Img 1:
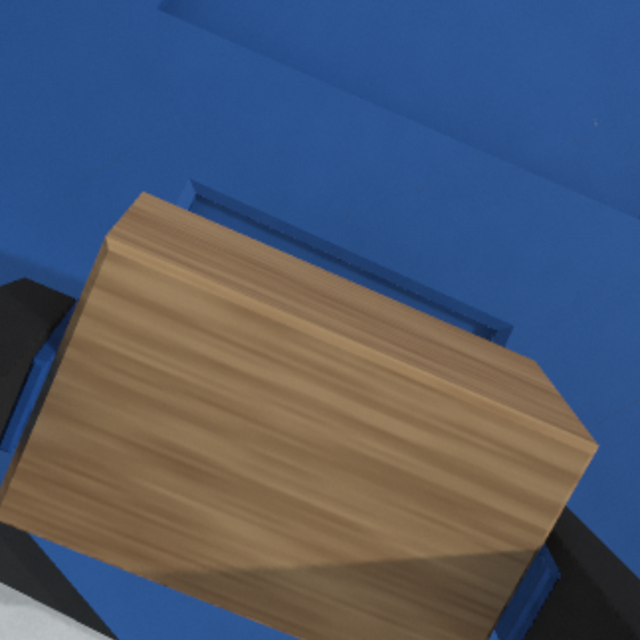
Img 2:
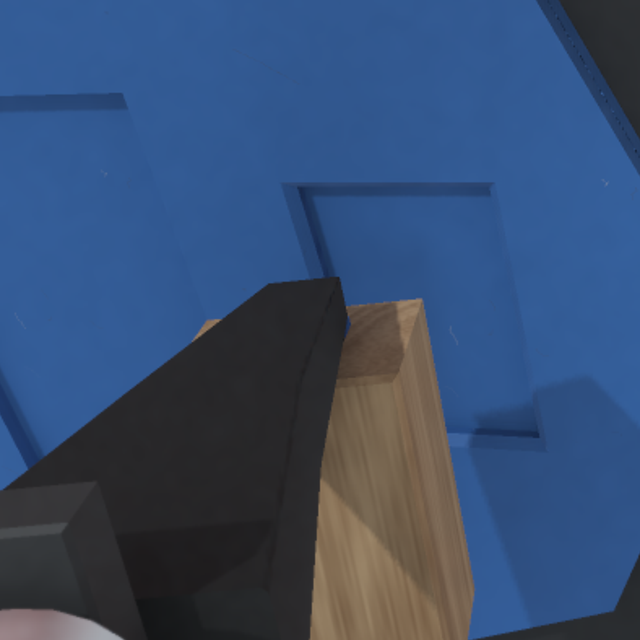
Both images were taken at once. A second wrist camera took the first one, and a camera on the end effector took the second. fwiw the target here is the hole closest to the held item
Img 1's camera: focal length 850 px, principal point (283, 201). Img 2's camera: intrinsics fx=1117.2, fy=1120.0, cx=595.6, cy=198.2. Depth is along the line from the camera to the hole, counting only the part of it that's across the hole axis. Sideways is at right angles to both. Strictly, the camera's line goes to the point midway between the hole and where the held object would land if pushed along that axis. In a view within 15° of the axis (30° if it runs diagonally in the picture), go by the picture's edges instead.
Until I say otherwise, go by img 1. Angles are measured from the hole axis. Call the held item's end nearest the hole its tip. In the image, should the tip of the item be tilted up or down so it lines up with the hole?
down
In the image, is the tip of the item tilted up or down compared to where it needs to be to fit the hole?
up
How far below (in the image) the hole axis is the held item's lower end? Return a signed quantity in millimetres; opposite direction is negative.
0.3
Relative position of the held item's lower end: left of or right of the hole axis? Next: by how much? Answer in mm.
0.1 mm left
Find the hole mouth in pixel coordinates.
(300, 357)
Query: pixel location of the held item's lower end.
(289, 387)
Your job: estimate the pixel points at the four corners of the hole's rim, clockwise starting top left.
(194, 192), (499, 331), (411, 529), (105, 382)
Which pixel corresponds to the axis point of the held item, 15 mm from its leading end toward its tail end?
(289, 439)
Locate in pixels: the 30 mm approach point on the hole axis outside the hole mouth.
(292, 378)
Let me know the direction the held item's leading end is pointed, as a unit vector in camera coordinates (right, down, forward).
[0.00, -0.20, 0.98]
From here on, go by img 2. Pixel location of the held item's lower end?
(348, 458)
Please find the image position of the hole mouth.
(421, 324)
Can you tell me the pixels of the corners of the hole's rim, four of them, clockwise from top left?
(292, 191), (486, 191), (537, 444), (366, 434)
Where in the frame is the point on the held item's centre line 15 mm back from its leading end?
(329, 513)
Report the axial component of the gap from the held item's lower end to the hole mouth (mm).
37.0
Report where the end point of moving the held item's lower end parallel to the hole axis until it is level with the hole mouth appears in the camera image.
(422, 324)
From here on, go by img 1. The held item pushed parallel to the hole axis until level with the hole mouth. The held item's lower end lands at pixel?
(299, 358)
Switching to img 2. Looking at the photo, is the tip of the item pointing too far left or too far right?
It's pointing too far left.
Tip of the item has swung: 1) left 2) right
1
